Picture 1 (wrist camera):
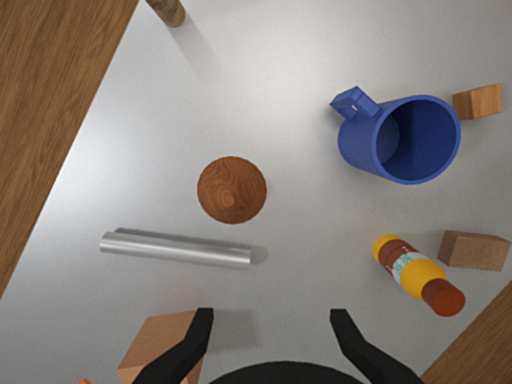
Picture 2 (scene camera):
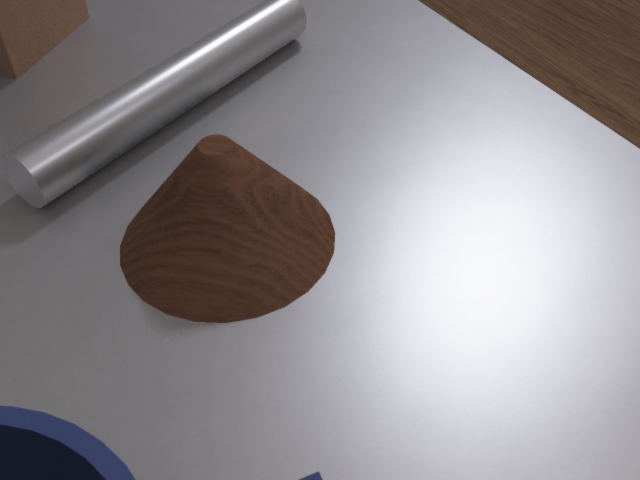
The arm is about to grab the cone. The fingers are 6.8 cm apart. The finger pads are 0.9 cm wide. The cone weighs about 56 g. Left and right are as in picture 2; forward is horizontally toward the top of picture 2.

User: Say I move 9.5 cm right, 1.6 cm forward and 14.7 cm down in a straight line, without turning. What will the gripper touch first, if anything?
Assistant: Nothing
